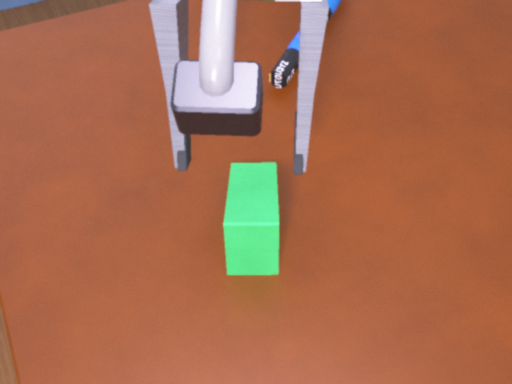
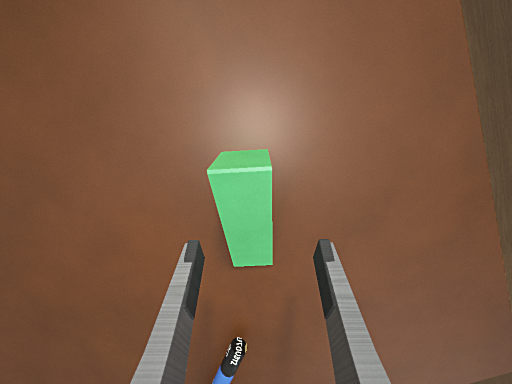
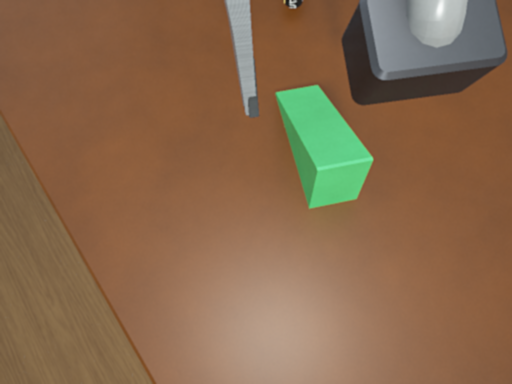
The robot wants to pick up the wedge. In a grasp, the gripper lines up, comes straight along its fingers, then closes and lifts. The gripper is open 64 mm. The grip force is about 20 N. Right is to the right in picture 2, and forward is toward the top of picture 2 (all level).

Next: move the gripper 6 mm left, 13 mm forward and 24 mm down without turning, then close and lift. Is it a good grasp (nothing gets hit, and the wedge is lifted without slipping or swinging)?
Yes.
